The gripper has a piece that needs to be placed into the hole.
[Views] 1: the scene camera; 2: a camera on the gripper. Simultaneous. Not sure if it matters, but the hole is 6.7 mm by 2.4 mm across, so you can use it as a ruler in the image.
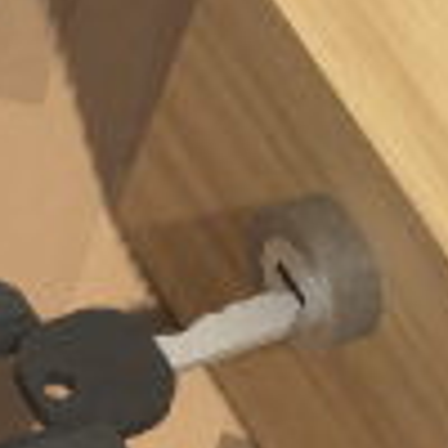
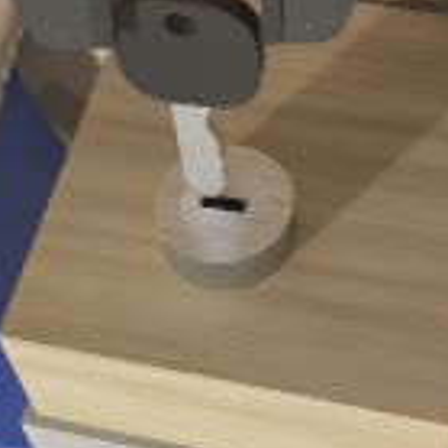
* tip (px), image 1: (294, 304)
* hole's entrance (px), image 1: (290, 283)
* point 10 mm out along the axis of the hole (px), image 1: (222, 309)
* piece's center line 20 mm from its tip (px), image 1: (157, 354)
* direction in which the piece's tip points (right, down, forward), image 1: [0.93, -0.33, 0.19]
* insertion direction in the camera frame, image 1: [0.92, -0.34, 0.20]
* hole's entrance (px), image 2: (223, 203)
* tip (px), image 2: (211, 189)
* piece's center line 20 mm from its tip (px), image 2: (196, 95)
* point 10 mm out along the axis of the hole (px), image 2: (215, 158)
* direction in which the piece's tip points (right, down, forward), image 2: [0.09, 0.40, 0.91]
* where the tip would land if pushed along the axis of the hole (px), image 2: (212, 190)
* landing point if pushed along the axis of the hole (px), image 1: (296, 304)

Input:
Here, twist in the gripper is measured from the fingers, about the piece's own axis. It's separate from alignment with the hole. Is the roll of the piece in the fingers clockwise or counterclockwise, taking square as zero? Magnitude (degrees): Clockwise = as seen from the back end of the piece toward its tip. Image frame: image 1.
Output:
13.1 deg clockwise

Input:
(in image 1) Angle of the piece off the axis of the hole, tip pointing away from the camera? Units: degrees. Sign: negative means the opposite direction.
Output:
-0.6
